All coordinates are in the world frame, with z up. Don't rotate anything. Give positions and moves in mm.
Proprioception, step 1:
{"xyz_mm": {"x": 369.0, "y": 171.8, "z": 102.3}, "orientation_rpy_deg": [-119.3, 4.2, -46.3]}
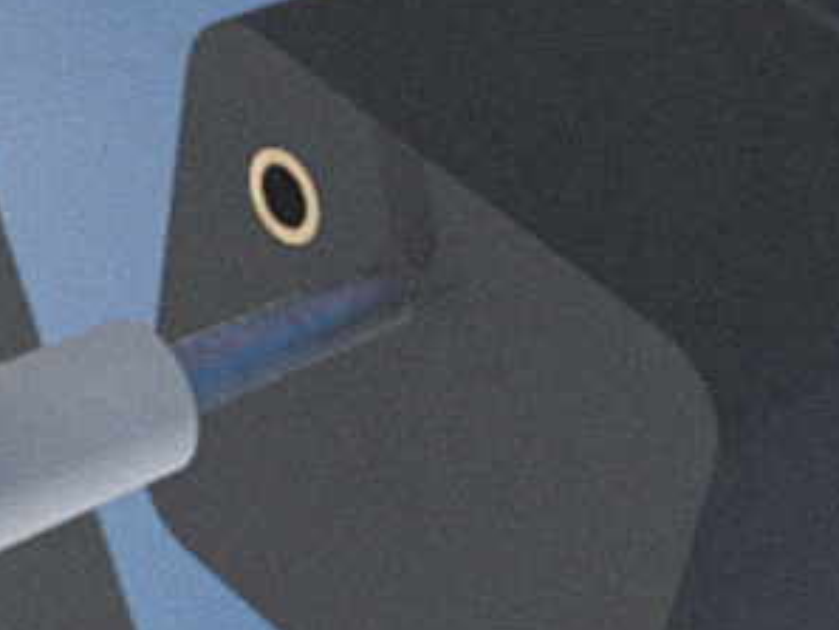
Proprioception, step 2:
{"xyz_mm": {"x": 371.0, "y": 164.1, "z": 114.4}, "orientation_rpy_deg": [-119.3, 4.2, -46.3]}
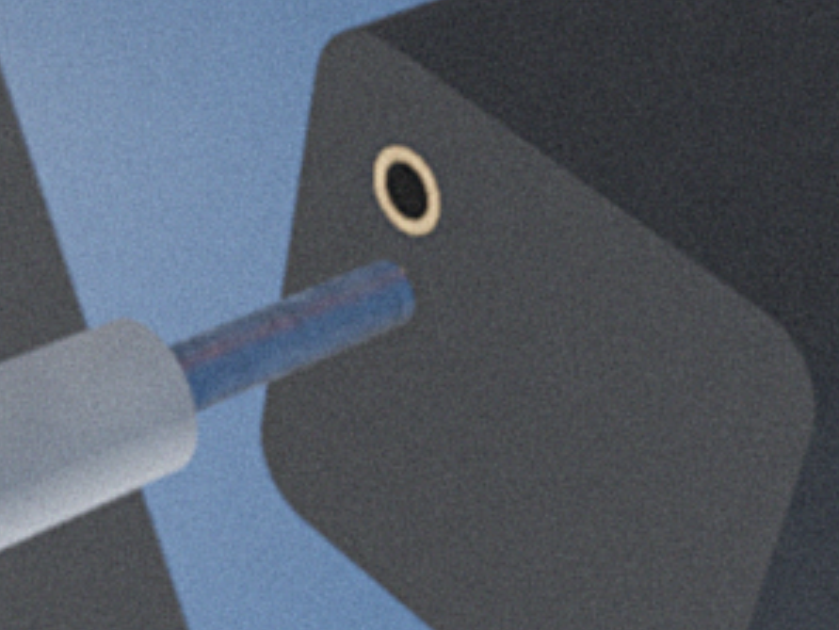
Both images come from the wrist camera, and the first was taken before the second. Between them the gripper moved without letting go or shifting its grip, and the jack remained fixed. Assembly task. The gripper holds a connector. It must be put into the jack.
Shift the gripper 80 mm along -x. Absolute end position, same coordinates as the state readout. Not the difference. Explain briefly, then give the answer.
Now at {"x": 371.0, "y": 164.1, "z": 114.4}
Move by {"x": -80.0, "y": 0.0, "z": 0.0}
x: 371.0 - 80.0 = 291.0
y: 164.1 + 0.0 = 164.1
z: 114.4 + 0.0 = 114.4
Final answer: {"x": 291.0, "y": 164.1, "z": 114.4}
